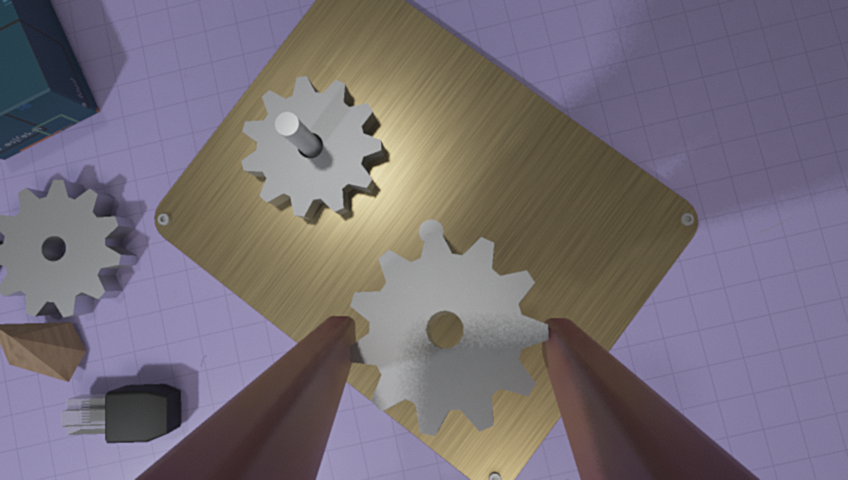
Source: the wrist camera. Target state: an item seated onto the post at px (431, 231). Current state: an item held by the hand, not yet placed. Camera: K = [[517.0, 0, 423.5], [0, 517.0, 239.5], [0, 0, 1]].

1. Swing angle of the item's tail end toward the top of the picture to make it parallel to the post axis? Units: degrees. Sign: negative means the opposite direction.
-9
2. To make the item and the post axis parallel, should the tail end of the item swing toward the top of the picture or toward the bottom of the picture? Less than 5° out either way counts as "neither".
down
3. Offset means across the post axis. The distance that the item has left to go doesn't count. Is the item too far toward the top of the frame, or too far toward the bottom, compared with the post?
Too far toward the bottom
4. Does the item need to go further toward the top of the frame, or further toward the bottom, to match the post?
Further toward the top
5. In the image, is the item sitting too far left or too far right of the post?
Right
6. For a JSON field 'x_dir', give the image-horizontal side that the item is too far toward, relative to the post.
right
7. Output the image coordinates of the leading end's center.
[448, 331]
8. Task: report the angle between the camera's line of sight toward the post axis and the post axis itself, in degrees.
5°
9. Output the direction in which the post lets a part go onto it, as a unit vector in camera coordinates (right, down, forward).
[0.05, 0.06, 1.00]
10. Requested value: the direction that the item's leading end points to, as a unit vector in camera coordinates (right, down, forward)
[0.13, 0.22, 0.97]
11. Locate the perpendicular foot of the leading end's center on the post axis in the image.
[429, 228]
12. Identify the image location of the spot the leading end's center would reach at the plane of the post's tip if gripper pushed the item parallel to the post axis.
[448, 327]
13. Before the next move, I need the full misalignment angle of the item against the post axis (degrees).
10°
